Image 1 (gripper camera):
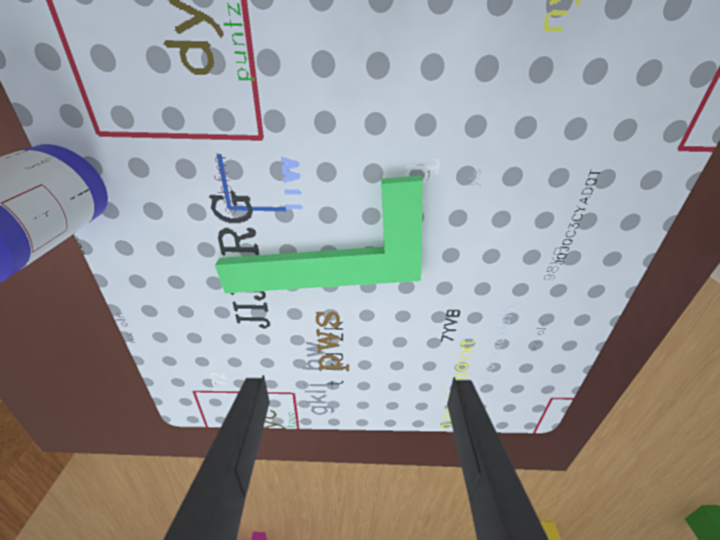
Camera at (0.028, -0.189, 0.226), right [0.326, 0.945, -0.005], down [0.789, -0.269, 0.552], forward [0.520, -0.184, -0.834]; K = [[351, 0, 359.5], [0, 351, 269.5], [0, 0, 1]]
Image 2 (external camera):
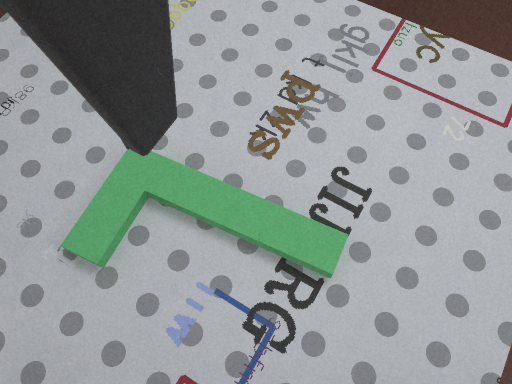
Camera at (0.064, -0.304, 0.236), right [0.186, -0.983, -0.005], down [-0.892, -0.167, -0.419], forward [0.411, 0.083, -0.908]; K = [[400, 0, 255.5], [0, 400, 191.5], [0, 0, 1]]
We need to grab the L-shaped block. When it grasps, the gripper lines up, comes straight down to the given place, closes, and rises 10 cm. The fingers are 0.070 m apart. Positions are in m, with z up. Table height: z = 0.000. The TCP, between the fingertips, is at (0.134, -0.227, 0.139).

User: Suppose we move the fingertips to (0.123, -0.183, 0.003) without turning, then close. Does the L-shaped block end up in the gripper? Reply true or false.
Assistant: true
